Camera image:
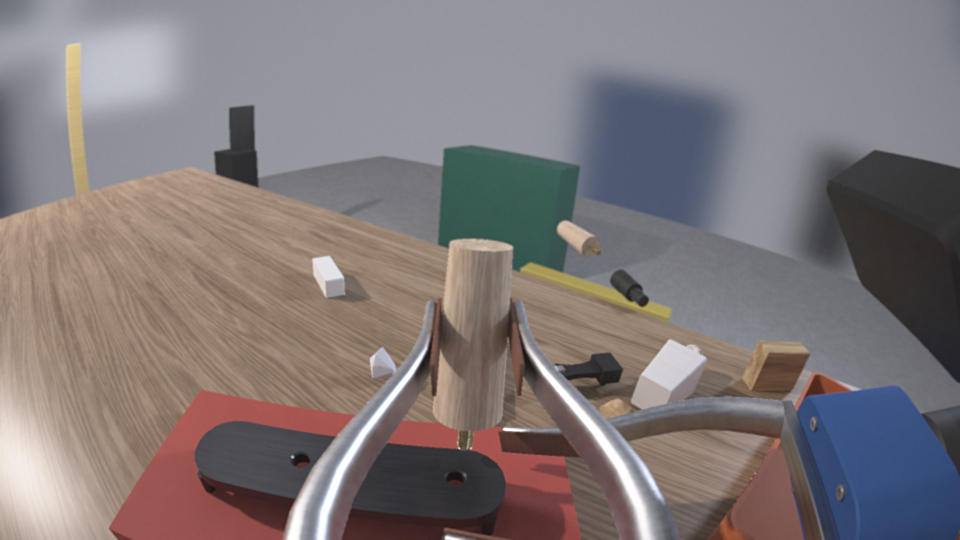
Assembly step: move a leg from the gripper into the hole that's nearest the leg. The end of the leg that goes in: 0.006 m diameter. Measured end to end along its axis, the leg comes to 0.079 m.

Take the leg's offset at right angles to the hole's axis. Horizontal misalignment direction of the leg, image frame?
right
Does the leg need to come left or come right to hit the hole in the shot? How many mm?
Left, 2.2 mm
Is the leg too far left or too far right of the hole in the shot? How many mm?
Right, 2.2 mm
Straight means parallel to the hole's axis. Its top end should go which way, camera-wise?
Toward the camera.
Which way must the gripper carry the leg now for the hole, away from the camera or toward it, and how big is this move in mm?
Toward the camera, 11.2 mm.
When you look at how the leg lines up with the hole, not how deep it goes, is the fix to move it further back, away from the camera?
No
